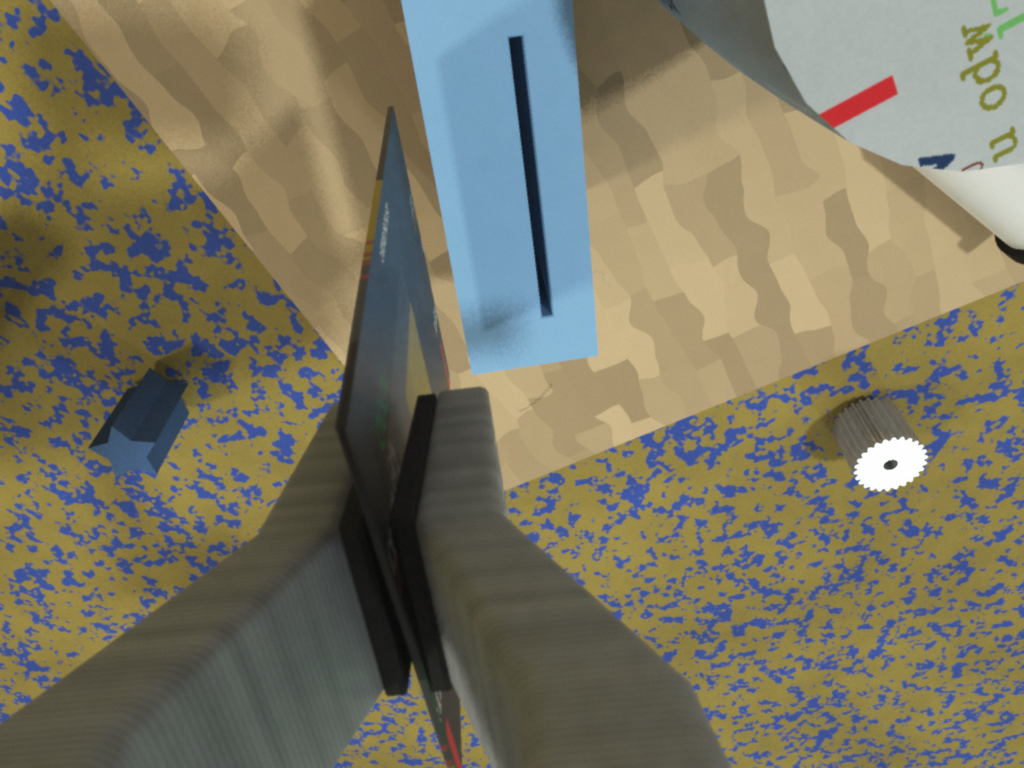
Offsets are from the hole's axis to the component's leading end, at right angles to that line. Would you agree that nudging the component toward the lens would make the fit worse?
No

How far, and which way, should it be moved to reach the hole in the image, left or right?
22.0 mm right

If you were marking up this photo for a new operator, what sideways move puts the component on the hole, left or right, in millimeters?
Right, 22.0 mm
